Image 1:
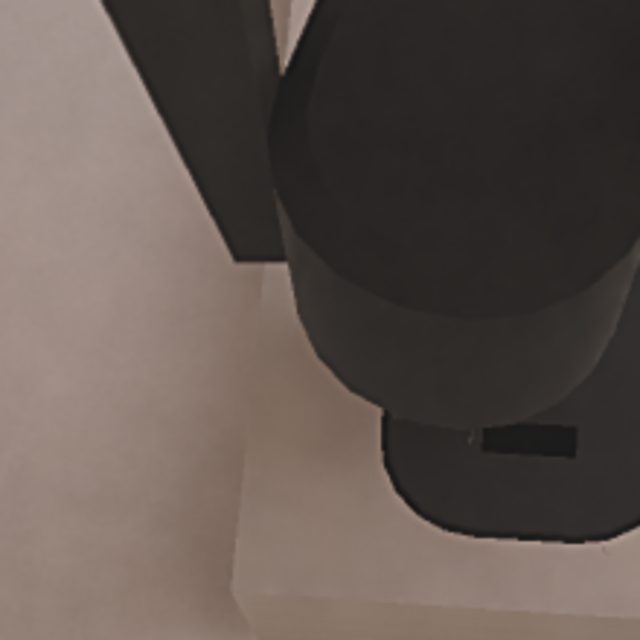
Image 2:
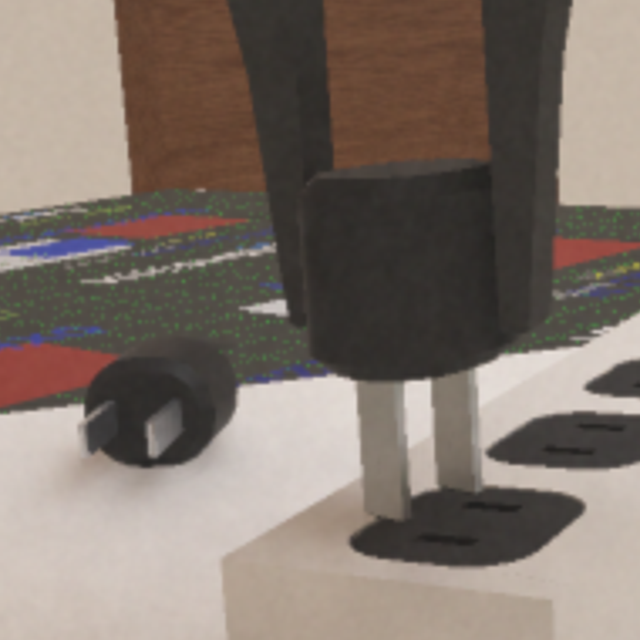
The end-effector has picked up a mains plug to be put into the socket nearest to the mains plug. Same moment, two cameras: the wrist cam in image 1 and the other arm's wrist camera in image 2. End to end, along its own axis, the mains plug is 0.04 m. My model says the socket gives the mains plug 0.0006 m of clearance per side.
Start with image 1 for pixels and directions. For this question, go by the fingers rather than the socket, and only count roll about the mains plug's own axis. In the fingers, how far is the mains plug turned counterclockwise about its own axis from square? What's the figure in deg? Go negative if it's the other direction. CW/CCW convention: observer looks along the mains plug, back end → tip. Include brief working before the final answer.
Across its tip, its midline runs from [424, 339] to [499, 365]
Square in the fingers, that would run from [421, 352] to [502, 352]
So it's rolled about 20° clockwise
Answer: -20
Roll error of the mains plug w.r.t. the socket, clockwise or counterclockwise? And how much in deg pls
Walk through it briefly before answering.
Across its tip, its midline runs from [424, 339] to [499, 365]
Matched to the socket, that would run from [421, 350] to [502, 355]
So it's rolled about 16° clockwise
Answer: 16° clockwise
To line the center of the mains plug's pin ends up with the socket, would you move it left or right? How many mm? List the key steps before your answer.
Tip at [461, 352], socket at [533, 363]
Gap along the axis ≈ 1.8 mm
Pushed straight in, it lands at [461, 360]
Its miss has a component of 71.7 px left
Scale that way ≈ 12.58 px/mm
Offset = 71.7 / 12.58 = 5.7 mm
Answer: 5.7 mm right
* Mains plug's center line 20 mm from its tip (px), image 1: [470, 242]
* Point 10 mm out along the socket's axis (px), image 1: [543, 315]
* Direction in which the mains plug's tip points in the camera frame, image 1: [0.01, 0.29, 0.96]
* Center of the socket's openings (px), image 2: [469, 522]
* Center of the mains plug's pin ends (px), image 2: [424, 504]
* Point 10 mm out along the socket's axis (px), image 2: [465, 441]
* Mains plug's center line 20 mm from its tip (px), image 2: [414, 341]
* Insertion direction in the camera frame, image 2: [0.06, 0.98, 0.19]
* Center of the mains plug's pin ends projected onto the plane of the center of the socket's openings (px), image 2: [425, 518]
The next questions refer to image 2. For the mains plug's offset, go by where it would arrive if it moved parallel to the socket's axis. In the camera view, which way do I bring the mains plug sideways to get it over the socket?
To the right
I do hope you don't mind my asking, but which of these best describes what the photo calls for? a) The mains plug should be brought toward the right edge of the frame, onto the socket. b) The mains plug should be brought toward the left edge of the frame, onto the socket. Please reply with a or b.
a
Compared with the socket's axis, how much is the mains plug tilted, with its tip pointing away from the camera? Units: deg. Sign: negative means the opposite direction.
0
